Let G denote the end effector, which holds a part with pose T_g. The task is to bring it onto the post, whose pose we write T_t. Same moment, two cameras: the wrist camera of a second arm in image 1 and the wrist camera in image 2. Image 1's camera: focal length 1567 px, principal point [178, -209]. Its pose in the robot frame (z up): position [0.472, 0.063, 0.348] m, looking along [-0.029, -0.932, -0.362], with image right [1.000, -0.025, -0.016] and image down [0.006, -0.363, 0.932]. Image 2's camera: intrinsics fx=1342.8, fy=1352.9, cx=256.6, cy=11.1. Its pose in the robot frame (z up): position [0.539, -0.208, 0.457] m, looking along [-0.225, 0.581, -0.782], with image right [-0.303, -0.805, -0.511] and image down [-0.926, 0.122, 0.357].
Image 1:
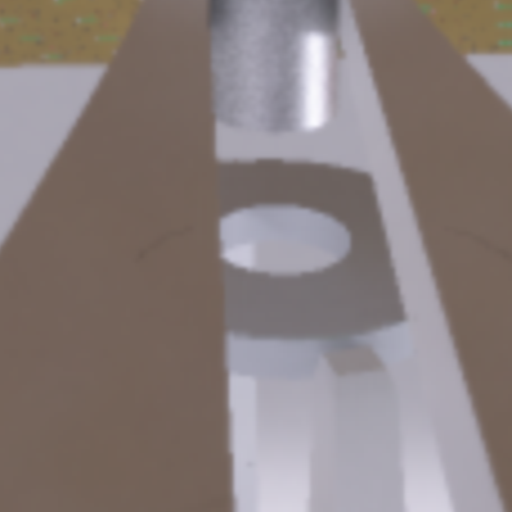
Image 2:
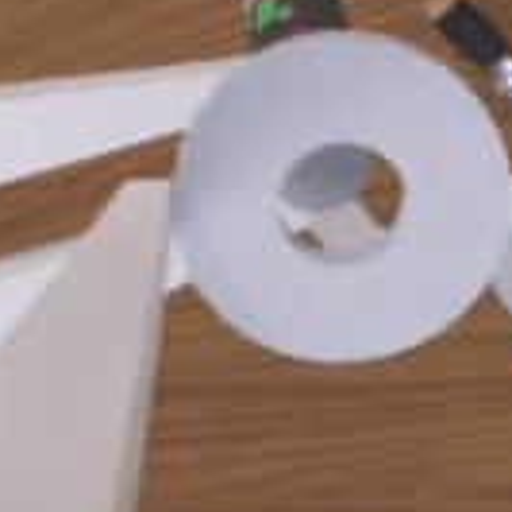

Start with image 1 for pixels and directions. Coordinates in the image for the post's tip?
[269, 104]
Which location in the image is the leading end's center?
[280, 238]
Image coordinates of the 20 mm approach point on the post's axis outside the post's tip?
[267, 276]
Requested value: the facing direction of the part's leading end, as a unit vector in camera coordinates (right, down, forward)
[0.00, -0.98, -0.20]
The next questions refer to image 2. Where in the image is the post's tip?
[317, 161]
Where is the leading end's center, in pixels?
[339, 191]
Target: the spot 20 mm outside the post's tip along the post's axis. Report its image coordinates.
[325, 218]
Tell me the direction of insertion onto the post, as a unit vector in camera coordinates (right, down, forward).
[-0.01, -0.23, 0.97]
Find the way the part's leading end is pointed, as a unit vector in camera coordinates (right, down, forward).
[-0.01, -0.23, 0.97]
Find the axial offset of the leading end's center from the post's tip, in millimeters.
16.7 mm
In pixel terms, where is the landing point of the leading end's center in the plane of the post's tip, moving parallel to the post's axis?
[331, 146]
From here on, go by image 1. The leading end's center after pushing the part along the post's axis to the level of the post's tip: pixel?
[282, 95]
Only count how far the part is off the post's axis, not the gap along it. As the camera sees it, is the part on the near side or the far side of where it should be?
the far side
